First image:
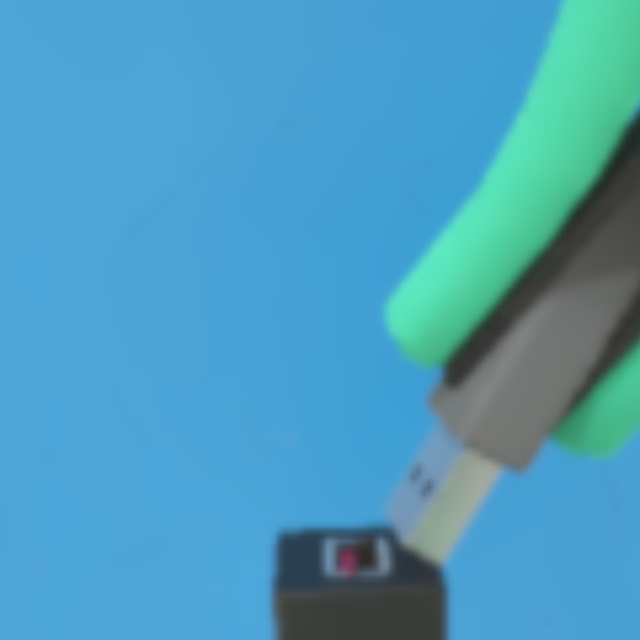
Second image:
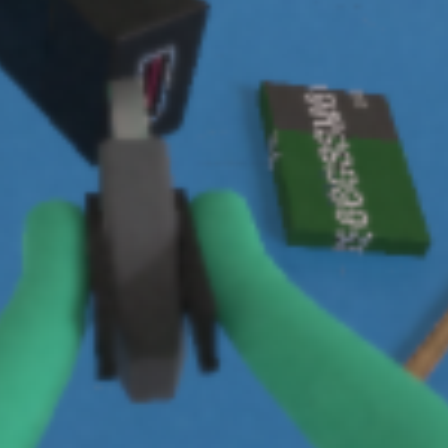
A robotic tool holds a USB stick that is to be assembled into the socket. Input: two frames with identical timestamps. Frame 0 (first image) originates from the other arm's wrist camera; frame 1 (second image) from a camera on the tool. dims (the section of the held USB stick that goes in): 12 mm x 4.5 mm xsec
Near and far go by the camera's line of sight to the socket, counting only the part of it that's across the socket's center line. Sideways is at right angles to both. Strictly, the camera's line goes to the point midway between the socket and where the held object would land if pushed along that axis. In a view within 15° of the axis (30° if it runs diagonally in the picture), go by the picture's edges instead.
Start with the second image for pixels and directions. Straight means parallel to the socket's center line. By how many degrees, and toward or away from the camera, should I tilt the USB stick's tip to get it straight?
21 degrees, toward the camera.
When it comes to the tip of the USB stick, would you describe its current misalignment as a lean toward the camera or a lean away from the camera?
Away
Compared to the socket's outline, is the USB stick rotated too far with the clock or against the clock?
against
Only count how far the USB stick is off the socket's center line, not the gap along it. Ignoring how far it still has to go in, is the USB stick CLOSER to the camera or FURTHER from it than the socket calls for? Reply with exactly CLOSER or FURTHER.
CLOSER
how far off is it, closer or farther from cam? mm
closer, 3.4 mm
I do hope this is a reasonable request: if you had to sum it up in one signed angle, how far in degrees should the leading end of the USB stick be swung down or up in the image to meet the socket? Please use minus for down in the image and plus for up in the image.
-26°
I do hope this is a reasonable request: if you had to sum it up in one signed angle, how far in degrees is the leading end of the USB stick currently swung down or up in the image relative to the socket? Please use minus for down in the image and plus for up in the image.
+26°
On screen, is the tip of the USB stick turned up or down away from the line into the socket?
up
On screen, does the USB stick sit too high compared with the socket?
No
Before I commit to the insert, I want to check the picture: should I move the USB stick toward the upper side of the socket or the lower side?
Move it toward the upper side in the picture.
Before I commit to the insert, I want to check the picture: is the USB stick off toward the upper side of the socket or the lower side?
It's off toward the lower side in the picture.
